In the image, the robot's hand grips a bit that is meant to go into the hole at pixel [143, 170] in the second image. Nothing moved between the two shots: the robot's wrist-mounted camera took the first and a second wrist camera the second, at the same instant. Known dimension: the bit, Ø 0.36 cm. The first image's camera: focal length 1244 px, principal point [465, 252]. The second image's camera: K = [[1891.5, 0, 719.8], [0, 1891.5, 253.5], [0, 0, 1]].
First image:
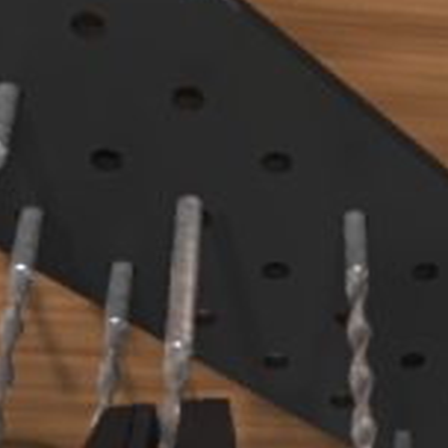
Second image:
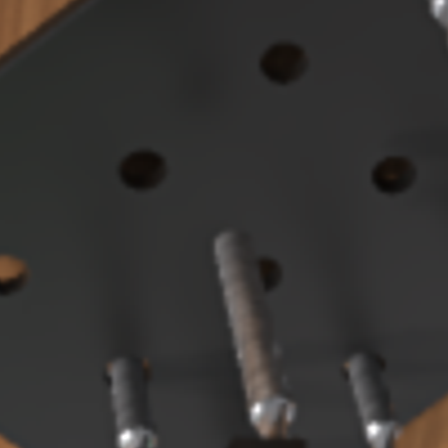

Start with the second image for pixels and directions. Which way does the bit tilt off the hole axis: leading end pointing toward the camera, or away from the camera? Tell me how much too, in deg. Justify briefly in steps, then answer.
Leading end at [233, 243]
20 mm back along its center line: [261, 365]
If it were straight, that would be at [261, 365]
The difference has a component of 0.0 px toward the camera
At about 8.83 px/mm, that's 0.0 / 8.83 = 0.0 mm
Its tail end leans asin(0.0 / 20) = 0° that way
Answer: 0°
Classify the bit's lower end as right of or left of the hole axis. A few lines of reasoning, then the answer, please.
Leading end at [233, 243], hole at [143, 170]
Gap along the axis ≈ 14.6 mm
Pushed straight in, it lands at [215, 165]
Its miss has a component of 71.8 px right
Scale that way ≈ 10.07 px/mm
Offset = 71.8 / 10.07 = 7.1 mm
Answer: right
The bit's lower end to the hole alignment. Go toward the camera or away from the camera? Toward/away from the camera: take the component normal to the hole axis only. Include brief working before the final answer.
The second image: leading end at [233, 243], hole at [143, 170]
The first image: leading end at [190, 202], hole at [188, 99]
Let g be the gap along the axis, d the offset away from the second image's camera, and s the offset to the right in the second image
s ≈ 7.1 mm
In the second image it looks 8.3 mm out along the axis: 0.52 g + 0.85 d - 0.03 s = 8.3
In the first image it looks 1.5 mm across the axis (right is positive): -0.94 d + 0.34 s = 1.5
Solving: g = 14.8 mm, d = 1.0 mm
Answer: toward
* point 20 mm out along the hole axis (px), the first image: [180, 194]
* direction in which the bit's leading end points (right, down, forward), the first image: [-0.09, -0.74, 0.66]
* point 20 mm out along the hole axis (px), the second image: [162, 280]
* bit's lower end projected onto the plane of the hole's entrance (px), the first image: [195, 134]
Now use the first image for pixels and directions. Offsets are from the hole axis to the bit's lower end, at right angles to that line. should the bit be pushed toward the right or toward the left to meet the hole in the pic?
toward the left
